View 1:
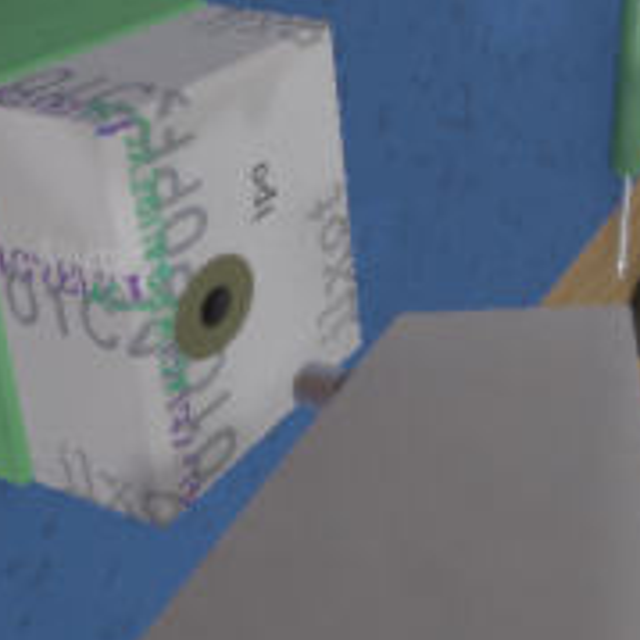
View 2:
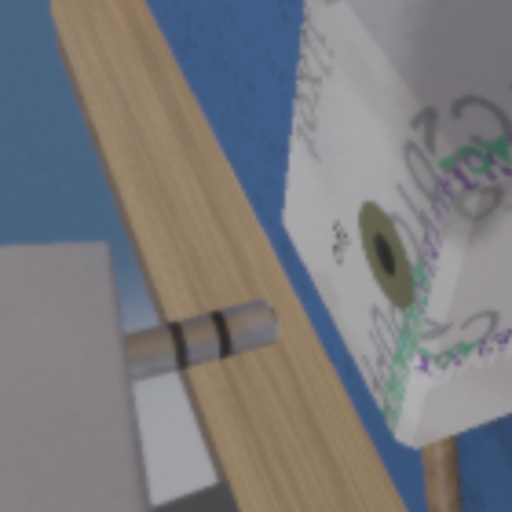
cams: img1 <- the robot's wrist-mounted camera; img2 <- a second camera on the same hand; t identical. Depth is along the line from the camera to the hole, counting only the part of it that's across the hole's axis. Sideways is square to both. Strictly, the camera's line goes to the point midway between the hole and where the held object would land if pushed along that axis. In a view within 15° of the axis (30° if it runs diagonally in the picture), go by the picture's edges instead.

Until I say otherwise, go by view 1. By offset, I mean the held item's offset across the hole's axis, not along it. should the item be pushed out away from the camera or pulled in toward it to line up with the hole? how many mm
pushed out away from the camera, 1.2 mm
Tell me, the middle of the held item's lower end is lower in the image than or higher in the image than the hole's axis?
Lower
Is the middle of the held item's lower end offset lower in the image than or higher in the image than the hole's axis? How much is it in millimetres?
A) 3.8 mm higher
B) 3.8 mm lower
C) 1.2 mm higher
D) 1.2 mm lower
B
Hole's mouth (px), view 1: (215, 306)
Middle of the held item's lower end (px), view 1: (301, 380)
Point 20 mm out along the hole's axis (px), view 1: (404, 356)
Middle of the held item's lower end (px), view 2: (274, 320)
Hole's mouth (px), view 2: (385, 254)
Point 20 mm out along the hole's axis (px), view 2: (167, 325)
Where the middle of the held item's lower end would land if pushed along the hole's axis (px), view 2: (408, 275)
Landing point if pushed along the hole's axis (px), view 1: (187, 348)
